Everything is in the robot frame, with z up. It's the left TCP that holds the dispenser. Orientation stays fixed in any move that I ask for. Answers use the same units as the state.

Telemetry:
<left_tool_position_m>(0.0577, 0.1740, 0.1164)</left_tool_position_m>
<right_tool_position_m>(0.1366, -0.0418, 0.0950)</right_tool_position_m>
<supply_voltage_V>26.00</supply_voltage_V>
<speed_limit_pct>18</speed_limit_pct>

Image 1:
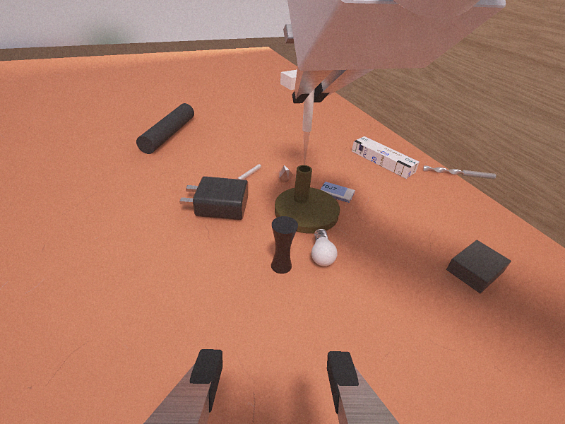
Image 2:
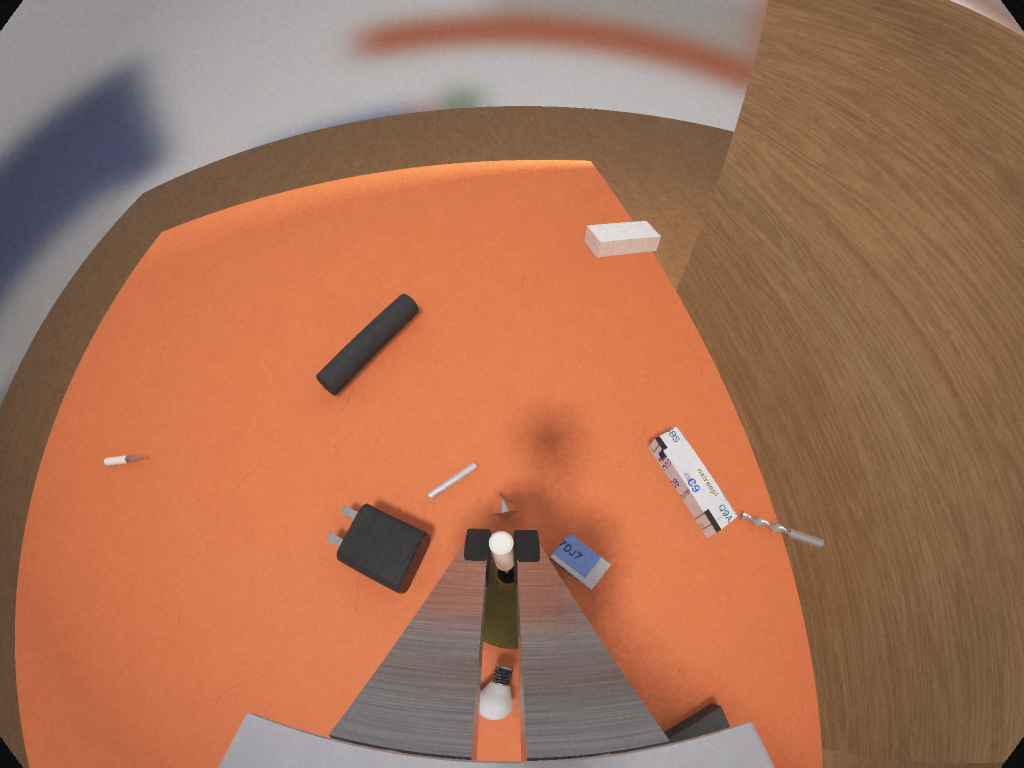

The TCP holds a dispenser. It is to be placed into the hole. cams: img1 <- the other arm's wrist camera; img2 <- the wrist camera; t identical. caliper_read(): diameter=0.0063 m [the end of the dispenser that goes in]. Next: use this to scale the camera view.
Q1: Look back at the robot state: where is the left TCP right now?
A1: (0.0577, 0.1740, 0.1164)
